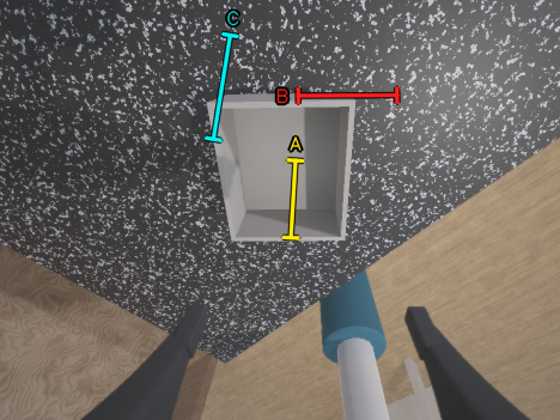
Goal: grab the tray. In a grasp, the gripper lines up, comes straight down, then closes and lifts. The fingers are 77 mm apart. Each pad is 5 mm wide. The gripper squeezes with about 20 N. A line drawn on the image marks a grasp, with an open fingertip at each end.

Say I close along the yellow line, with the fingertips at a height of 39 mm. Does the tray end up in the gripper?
Yes.
